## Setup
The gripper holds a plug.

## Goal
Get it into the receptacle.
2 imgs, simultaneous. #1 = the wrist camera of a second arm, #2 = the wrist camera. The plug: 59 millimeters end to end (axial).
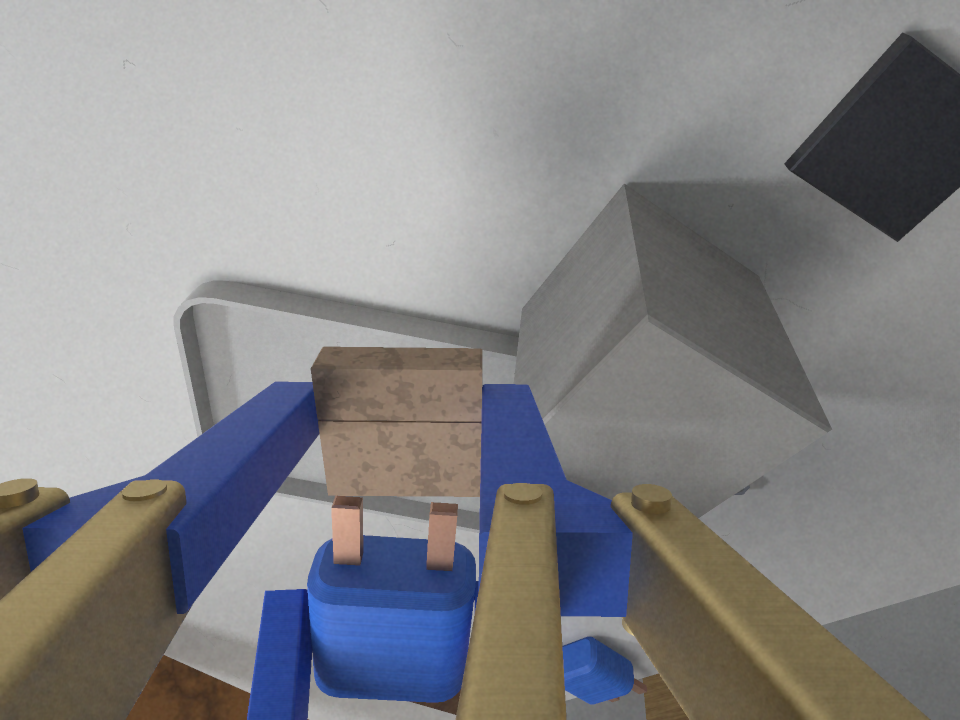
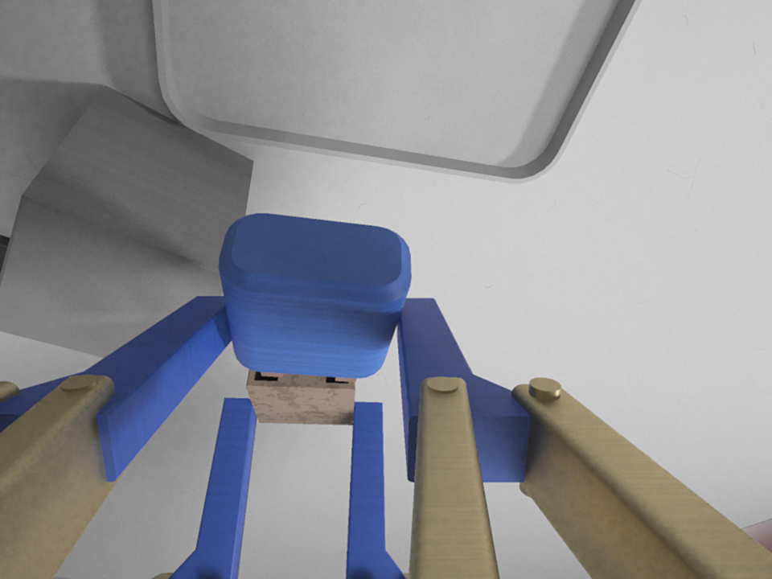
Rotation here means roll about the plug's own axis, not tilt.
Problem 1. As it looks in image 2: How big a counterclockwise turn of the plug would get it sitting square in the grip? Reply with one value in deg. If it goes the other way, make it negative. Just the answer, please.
0
